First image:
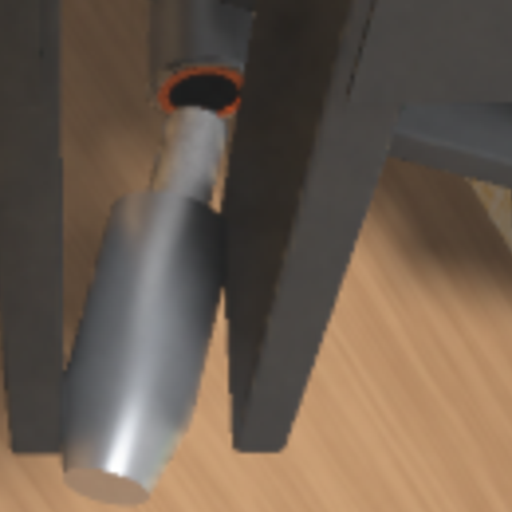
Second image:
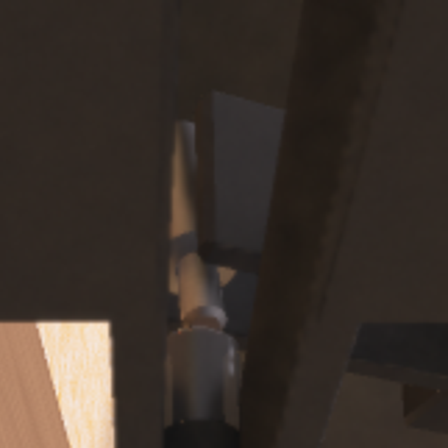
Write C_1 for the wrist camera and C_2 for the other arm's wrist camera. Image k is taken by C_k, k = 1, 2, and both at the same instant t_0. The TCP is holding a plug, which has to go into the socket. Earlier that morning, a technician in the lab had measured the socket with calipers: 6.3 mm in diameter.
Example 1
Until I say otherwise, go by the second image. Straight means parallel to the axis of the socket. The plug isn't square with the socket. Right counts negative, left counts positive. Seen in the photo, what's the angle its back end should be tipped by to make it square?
-5°

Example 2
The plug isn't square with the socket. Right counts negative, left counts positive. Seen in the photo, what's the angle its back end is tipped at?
5°

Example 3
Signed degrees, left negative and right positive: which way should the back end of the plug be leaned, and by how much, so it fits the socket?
+5°

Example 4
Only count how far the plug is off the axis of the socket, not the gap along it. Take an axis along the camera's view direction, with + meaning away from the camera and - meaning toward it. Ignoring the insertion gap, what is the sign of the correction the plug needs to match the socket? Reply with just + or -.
-

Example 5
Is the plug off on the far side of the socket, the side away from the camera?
Yes

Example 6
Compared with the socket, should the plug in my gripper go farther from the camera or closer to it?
It should go closer to the camera.

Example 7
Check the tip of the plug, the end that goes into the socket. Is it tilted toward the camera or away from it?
Toward the camera

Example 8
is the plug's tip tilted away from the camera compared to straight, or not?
no

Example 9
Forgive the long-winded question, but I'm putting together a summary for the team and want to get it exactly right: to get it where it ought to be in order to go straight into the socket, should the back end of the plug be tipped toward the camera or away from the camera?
Toward

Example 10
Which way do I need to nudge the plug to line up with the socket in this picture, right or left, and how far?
Left, 1.0 mm

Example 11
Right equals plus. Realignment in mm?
-1.0 mm
